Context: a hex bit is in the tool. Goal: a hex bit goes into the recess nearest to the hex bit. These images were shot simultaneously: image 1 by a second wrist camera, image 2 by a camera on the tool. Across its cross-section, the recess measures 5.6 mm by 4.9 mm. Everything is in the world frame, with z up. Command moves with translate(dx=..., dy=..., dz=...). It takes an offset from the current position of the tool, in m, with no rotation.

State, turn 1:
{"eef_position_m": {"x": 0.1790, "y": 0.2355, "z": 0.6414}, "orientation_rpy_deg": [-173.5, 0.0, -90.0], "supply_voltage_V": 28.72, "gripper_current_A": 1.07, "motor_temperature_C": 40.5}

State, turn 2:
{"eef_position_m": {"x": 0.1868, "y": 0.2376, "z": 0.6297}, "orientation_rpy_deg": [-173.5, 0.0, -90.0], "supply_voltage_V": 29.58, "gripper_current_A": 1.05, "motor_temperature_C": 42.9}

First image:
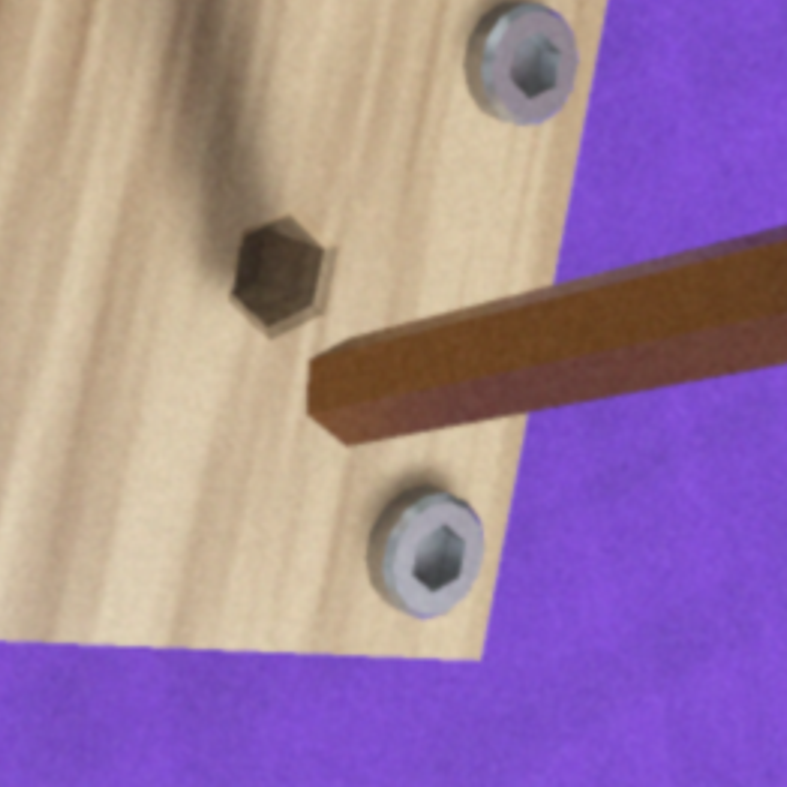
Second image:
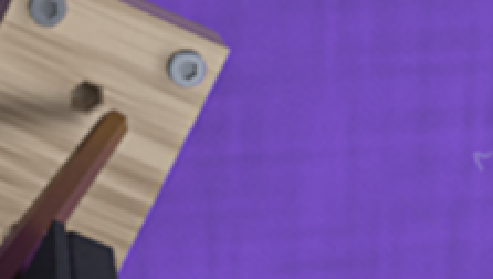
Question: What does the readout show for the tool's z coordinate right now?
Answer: 0.6297
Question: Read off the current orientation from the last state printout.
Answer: [-173.5, 0.0, -90.0]
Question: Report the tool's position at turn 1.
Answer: {"x": 0.1790, "y": 0.2355, "z": 0.6414}
